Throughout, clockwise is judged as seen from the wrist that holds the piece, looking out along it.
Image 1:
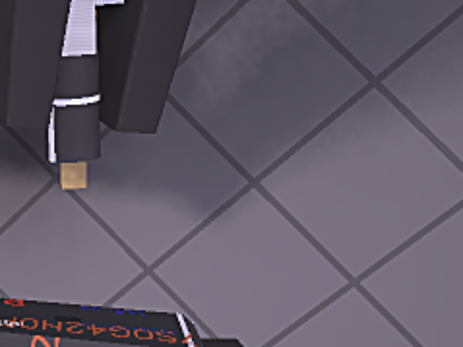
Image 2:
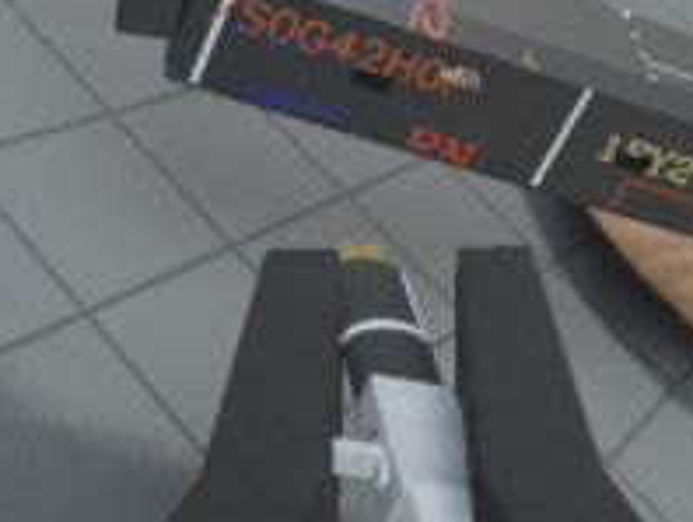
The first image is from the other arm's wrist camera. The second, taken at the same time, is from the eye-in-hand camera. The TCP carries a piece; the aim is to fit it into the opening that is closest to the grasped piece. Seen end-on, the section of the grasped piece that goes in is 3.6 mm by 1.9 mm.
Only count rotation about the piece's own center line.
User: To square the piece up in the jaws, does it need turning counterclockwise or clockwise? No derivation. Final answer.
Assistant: counterclockwise
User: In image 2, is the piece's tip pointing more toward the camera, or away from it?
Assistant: away
